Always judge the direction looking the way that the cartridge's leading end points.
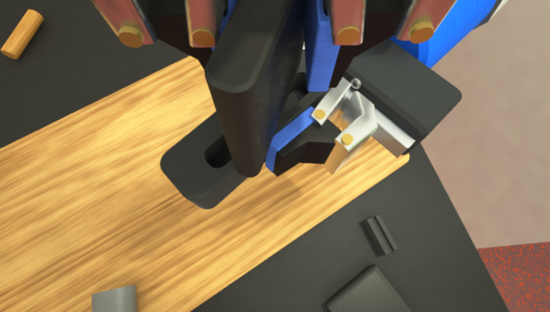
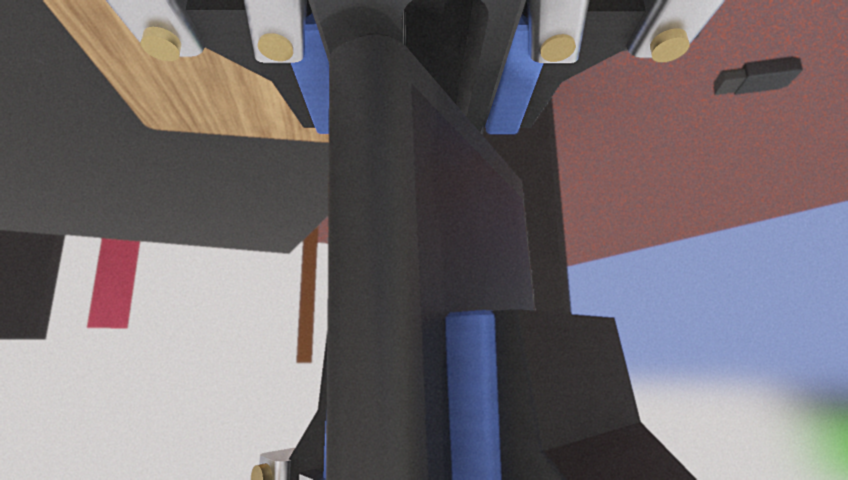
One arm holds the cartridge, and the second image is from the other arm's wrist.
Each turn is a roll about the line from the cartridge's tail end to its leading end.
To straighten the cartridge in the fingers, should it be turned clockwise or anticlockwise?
Anticlockwise
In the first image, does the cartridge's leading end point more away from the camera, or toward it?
Away
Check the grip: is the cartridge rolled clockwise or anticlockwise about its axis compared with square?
Clockwise
